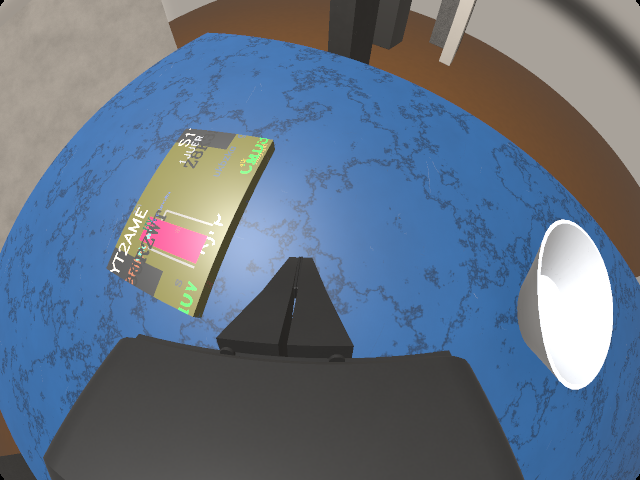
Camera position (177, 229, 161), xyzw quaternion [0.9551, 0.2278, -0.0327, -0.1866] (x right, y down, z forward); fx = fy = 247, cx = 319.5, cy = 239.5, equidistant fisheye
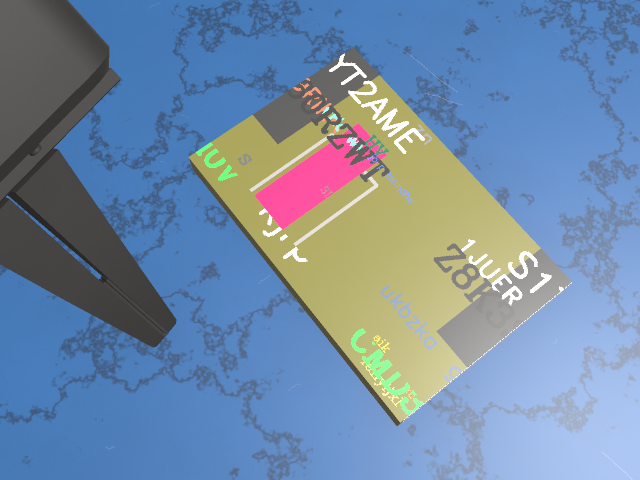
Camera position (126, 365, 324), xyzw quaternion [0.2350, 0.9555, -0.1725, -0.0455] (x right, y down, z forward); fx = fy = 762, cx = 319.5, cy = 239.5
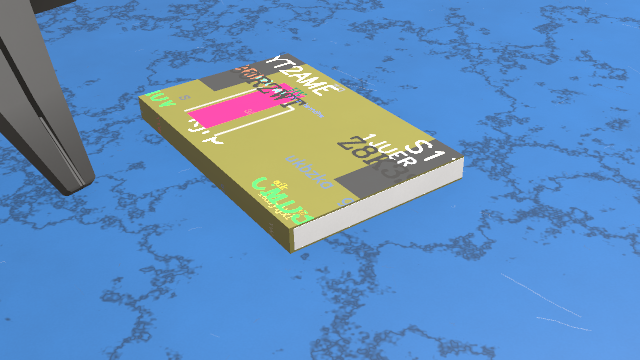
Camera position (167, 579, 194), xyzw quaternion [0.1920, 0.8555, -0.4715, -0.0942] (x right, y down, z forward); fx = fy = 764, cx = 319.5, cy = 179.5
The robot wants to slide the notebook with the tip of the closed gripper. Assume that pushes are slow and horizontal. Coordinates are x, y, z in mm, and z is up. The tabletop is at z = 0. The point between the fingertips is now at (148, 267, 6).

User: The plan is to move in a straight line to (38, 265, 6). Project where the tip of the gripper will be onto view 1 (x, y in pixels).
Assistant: (181, 202)

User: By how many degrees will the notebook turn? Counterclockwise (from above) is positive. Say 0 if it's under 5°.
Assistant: 0
